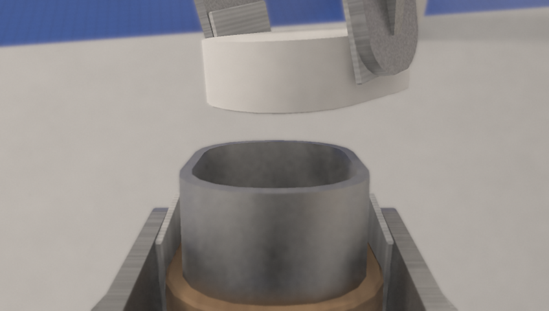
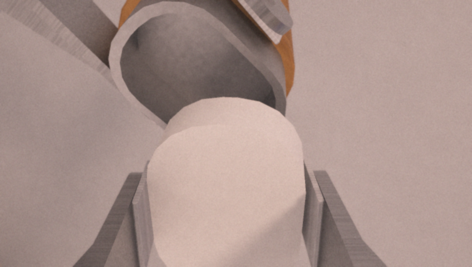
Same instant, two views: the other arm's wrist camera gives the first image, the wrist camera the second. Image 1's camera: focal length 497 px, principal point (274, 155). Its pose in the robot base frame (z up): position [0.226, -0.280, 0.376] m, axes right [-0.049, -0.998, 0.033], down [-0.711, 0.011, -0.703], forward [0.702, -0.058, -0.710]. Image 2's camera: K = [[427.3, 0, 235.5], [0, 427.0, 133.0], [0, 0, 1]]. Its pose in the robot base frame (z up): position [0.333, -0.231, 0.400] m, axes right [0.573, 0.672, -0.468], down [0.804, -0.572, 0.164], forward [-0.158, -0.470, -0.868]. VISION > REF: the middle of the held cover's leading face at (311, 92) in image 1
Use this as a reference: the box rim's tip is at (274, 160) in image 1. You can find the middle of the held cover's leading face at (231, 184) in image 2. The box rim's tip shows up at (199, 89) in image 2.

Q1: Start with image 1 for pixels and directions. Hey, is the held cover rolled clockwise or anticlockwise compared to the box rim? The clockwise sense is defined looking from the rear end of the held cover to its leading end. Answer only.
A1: Clockwise
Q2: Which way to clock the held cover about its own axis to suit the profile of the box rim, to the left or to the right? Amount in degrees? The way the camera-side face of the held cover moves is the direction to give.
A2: Right, 44 degrees
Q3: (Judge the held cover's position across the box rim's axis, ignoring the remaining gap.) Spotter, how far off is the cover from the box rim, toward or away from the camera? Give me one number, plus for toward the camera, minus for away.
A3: -23.7 mm
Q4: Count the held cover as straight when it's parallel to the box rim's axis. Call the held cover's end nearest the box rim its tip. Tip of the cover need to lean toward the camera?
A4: Yes
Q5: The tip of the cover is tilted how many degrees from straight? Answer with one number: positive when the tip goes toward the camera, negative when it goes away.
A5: -5°
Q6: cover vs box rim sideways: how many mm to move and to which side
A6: 8.4 mm, left
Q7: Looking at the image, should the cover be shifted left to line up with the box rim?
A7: Yes
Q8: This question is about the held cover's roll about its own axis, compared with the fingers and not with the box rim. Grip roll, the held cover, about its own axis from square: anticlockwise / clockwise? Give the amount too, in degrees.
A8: 0 degrees
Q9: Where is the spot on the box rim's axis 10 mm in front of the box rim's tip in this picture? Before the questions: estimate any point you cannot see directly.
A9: (274, 112)
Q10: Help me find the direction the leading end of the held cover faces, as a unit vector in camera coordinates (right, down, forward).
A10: [0.05, 0.96, 0.28]
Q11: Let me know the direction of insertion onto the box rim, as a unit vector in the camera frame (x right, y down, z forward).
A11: [0.00, 0.98, 0.19]
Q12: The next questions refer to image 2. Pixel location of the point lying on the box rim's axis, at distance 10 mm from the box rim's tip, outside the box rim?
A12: (194, 108)
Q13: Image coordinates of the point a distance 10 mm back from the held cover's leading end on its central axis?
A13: (227, 206)
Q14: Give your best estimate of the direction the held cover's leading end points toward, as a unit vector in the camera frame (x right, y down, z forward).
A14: [0.09, -0.50, 0.86]
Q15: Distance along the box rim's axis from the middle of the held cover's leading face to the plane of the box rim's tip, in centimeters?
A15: 1.26 cm
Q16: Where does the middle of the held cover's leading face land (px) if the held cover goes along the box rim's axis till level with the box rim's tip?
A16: (234, 156)
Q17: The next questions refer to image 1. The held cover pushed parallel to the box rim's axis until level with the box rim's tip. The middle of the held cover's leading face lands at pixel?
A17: (311, 141)
